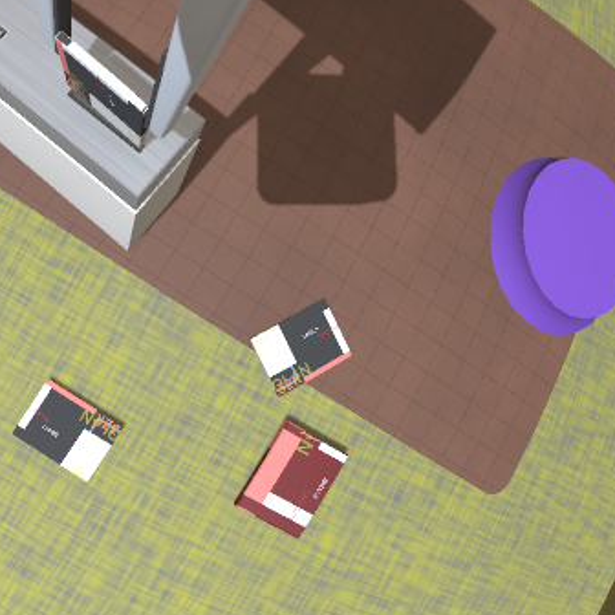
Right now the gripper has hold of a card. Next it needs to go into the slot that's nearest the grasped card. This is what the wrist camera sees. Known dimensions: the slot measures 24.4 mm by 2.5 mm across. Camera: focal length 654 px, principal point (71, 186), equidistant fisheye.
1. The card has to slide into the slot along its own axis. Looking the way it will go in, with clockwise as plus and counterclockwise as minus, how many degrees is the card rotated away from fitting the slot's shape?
+2°
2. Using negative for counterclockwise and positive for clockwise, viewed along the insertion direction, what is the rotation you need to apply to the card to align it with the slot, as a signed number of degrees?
-2°
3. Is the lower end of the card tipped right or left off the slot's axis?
Right
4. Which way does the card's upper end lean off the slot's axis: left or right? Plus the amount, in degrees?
2° left
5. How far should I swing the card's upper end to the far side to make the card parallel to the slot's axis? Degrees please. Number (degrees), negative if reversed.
+6
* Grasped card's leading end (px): (105, 112)
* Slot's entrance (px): (105, 120)
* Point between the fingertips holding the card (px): (106, 84)
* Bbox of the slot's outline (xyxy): [66, 87, 145, 153]
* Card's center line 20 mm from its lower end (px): (103, 88)
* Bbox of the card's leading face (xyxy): [67, 78, 145, 148]
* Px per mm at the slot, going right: 3.9
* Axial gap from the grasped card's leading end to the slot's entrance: 5.0 mm
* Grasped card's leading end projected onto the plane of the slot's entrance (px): (105, 119)
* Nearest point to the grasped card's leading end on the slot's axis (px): (105, 113)
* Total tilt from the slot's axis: 6°
